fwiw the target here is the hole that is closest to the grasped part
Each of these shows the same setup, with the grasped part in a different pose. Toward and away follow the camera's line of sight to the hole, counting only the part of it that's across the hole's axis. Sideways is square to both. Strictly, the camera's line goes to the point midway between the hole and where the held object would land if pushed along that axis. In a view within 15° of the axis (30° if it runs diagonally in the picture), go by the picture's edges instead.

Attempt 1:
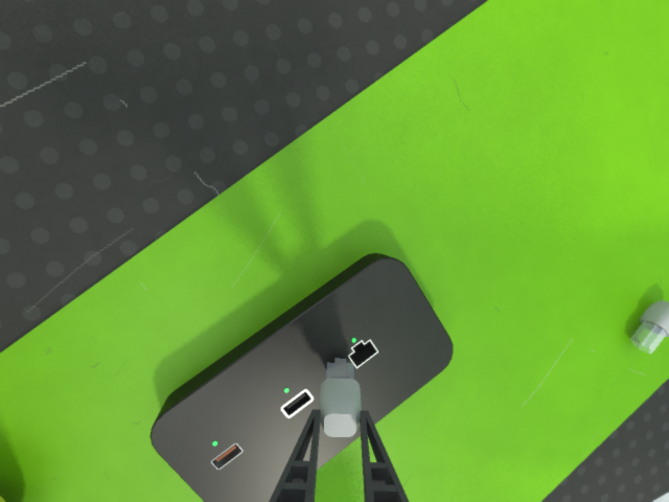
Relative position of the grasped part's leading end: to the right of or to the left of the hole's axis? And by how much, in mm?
Left, 12 mm
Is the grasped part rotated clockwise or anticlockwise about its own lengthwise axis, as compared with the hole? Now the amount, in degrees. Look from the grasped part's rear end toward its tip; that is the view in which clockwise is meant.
Clockwise, 33°
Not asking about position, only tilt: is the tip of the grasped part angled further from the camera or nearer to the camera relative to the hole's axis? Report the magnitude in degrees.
Nearer, 1°
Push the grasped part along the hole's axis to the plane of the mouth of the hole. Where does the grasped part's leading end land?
(338, 365)
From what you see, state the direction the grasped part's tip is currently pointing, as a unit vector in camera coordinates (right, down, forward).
[0.02, -0.27, 0.96]
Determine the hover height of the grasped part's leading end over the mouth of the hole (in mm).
4 mm

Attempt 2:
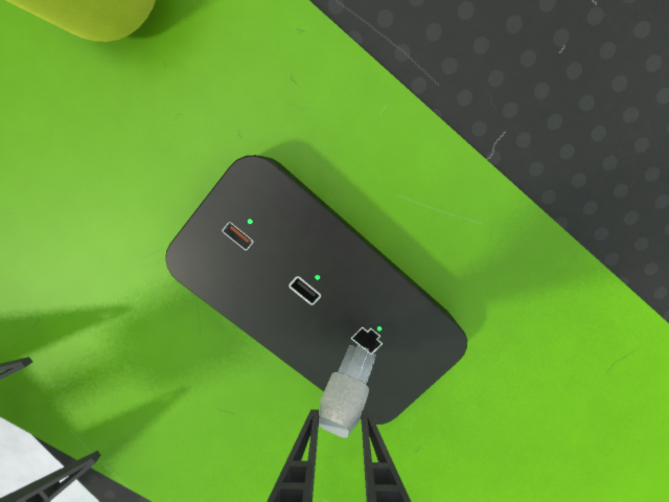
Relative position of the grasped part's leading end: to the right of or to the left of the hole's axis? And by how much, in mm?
Left, 3 mm
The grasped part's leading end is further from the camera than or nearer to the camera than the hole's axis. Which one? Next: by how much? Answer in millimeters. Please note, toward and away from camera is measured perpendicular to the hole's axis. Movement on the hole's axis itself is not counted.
Nearer, 1 mm
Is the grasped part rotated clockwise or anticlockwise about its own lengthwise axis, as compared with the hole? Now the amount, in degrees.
Anticlockwise, 33°
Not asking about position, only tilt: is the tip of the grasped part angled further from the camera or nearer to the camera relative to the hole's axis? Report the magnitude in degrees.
Nearer, 21°
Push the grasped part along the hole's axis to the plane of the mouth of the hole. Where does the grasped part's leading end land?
(360, 340)
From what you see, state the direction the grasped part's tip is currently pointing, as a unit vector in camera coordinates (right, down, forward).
[0.37, -0.59, 0.72]
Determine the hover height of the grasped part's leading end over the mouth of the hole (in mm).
11 mm
